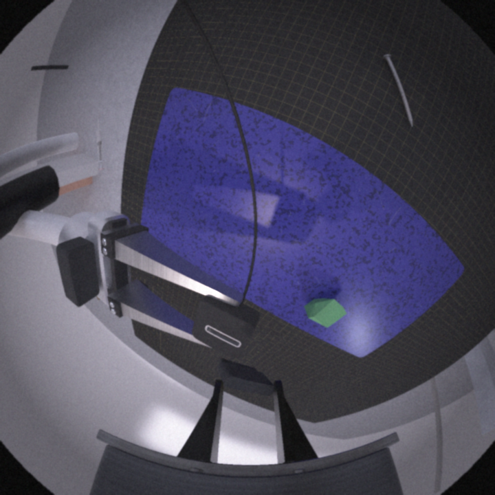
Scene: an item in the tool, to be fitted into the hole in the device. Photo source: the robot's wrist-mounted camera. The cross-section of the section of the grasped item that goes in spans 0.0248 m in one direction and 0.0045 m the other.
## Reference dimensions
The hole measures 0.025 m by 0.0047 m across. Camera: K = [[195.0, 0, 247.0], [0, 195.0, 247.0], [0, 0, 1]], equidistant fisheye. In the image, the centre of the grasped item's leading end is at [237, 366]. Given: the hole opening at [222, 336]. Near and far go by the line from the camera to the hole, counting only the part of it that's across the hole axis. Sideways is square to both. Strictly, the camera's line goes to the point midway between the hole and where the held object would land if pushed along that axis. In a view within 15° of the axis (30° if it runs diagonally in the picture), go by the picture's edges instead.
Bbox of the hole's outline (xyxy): [206, 326, 239, 346]
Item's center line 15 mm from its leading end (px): [244, 377]
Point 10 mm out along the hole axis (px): [216, 346]
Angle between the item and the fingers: 34°
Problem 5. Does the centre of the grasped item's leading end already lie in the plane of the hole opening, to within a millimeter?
No
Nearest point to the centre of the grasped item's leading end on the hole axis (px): [212, 352]
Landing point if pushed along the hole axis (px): [245, 348]
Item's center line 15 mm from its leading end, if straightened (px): [228, 384]
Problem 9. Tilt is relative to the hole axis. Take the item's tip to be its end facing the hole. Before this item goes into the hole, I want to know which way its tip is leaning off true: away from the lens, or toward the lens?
Away from the lens
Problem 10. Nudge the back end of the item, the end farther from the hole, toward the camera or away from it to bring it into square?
Away from it
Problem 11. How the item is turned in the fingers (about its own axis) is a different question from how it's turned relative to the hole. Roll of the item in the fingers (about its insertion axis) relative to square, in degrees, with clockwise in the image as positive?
25°
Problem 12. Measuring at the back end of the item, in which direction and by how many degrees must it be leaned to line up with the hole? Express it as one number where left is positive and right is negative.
+21°
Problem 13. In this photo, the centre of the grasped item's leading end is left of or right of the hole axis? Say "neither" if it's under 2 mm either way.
Right
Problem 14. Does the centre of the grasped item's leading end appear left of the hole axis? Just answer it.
No
